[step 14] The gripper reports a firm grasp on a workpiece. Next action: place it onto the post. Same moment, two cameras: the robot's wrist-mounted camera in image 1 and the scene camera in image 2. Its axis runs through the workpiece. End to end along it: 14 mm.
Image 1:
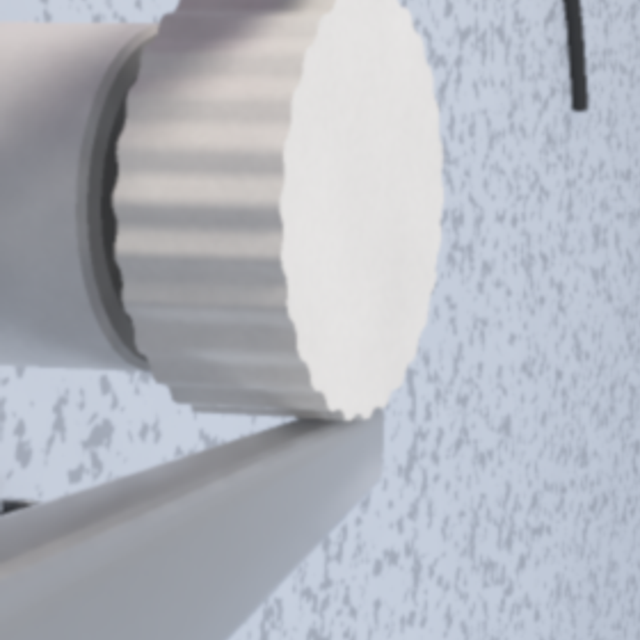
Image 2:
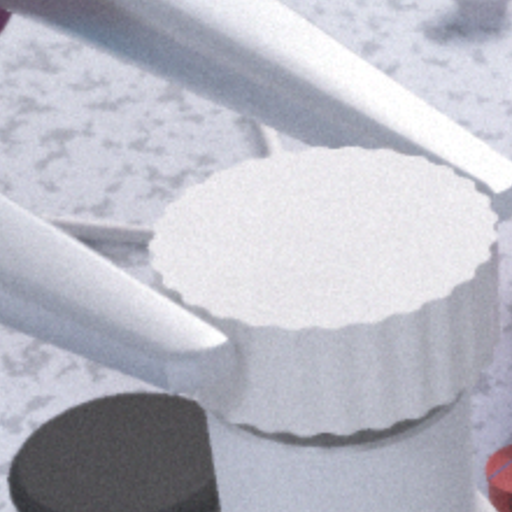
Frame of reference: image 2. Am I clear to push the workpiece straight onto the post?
Yes. It's lined up and straight, so push it straight on.
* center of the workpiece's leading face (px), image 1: [223, 196]
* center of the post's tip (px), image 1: [174, 197]
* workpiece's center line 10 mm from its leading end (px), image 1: [328, 199]
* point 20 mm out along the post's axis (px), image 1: [385, 203]
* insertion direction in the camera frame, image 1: [-0.99, -0.02, 0.17]
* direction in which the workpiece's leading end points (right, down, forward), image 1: [-0.99, -0.02, 0.17]
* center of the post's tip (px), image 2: [336, 368]
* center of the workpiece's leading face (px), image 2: [335, 334]
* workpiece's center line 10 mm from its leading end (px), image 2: [327, 261]
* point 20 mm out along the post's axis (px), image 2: [322, 222]
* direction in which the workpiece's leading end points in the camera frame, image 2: [0.00, 0.79, 0.61]
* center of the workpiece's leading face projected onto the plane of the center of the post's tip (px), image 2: [338, 367]
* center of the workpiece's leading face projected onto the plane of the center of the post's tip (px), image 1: [174, 195]
